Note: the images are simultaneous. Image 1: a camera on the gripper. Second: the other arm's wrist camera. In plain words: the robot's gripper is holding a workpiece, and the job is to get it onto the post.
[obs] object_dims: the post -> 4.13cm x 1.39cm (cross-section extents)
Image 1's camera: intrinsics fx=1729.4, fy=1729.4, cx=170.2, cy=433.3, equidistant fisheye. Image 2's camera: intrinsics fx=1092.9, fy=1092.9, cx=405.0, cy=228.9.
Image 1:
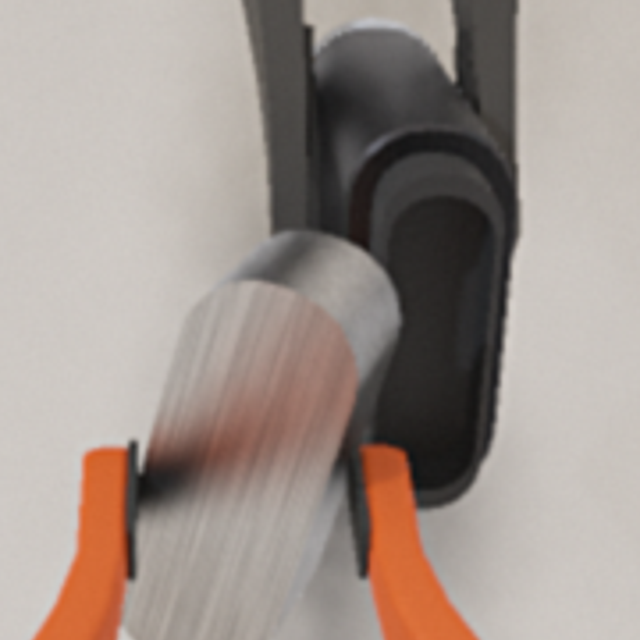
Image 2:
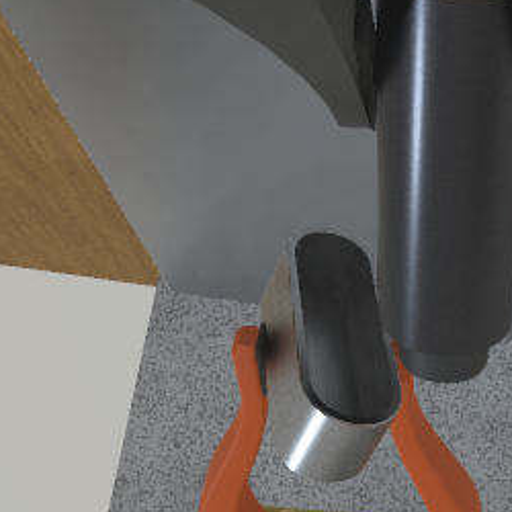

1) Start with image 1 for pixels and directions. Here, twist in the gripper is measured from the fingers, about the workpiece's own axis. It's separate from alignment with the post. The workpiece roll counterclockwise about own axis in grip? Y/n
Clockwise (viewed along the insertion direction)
no
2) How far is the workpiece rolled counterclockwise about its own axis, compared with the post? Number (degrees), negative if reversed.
-14.0
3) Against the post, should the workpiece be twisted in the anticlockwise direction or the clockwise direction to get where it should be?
anticlockwise
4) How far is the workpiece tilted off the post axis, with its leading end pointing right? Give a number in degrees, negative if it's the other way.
+20.2
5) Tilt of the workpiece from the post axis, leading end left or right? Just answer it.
right
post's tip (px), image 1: (433, 348)
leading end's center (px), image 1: (277, 426)
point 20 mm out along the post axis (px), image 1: (460, 420)
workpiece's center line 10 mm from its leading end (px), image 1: (248, 464)
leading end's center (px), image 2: (342, 318)
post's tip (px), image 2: (447, 289)
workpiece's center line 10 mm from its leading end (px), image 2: (324, 353)
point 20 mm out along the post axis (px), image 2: (443, 372)
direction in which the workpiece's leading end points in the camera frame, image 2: [0.37, -0.69, -0.62]
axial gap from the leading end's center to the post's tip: 12.4 mm
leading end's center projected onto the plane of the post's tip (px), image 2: (340, 265)
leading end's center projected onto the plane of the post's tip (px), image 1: (271, 381)
